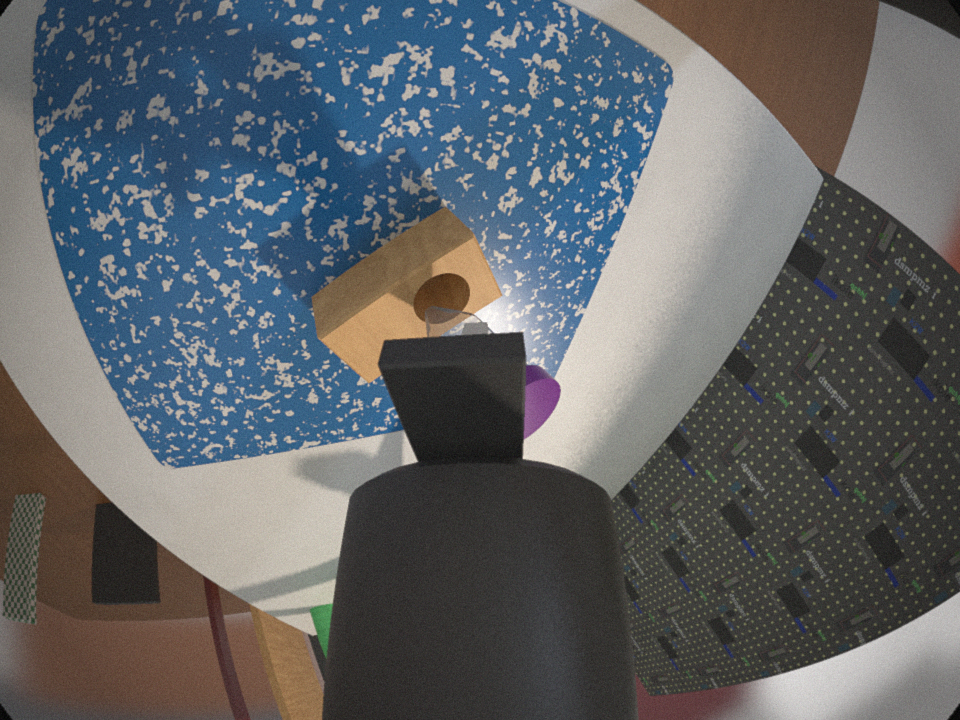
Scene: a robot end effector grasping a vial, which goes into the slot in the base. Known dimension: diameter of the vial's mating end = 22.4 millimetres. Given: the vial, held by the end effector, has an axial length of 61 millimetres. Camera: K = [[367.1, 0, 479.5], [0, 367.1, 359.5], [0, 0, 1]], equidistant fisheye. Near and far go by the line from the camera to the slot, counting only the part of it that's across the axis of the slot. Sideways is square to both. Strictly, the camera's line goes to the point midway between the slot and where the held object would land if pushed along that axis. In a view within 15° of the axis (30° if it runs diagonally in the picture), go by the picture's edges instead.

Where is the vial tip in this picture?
[431, 312]
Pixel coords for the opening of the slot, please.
[442, 299]
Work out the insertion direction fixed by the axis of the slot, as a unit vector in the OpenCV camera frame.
[-0.42, -0.65, 0.63]
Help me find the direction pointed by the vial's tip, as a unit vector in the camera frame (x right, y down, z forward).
[-0.54, -0.57, 0.62]
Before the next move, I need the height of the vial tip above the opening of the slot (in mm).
1.6
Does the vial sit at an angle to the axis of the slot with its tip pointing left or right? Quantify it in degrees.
8° left
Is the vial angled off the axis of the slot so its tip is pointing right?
no
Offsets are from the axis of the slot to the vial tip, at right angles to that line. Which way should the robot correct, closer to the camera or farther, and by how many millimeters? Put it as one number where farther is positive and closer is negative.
-1.2 mm
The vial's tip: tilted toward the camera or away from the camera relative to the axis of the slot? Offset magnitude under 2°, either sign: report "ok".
ok
